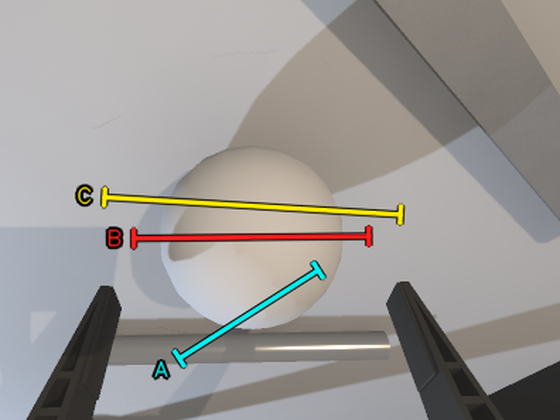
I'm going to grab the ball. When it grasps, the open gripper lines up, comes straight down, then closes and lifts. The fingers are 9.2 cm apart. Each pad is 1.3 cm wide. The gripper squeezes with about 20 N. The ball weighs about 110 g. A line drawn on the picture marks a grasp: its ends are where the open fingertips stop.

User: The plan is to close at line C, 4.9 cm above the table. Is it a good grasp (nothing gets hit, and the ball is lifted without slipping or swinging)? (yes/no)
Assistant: no
